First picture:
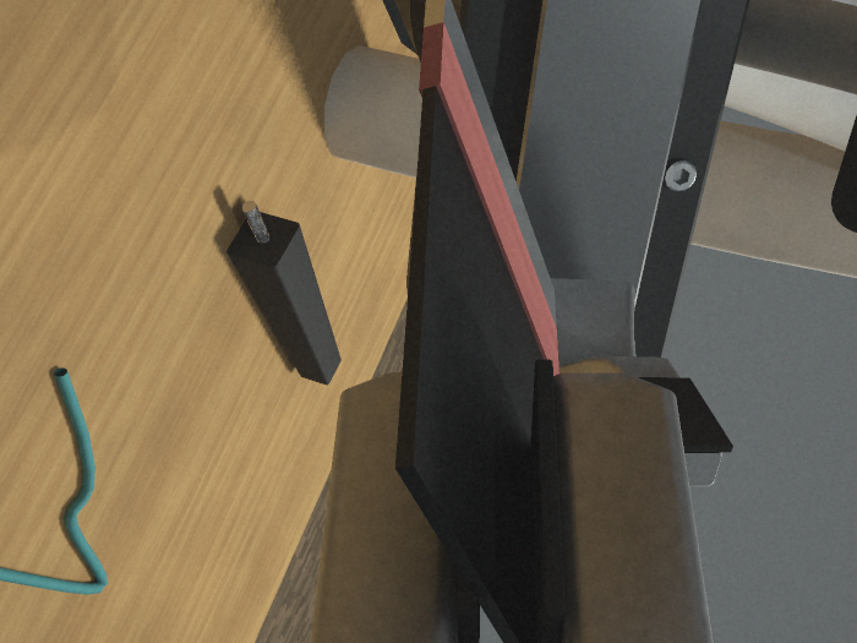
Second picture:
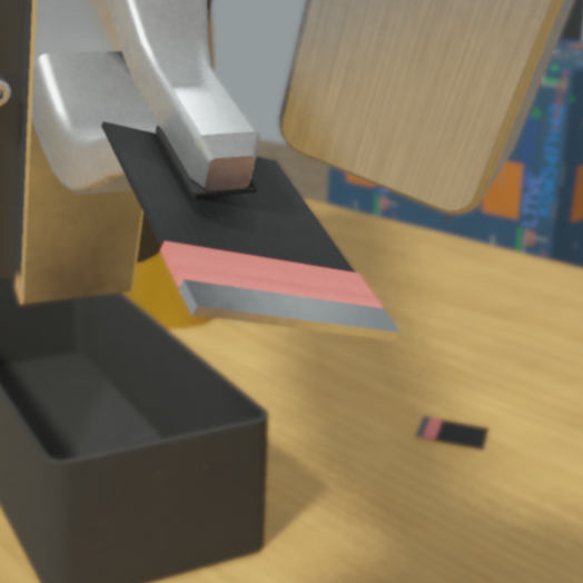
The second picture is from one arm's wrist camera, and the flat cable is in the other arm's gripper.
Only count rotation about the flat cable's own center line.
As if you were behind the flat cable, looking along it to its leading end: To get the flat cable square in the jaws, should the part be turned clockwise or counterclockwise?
Clockwise
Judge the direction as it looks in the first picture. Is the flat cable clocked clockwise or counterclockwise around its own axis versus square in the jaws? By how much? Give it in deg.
Counterclockwise, 17°
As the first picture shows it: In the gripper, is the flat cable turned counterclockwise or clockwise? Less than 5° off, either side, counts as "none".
Counterclockwise
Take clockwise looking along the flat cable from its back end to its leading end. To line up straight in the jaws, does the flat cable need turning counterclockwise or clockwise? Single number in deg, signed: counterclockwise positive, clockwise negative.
-17
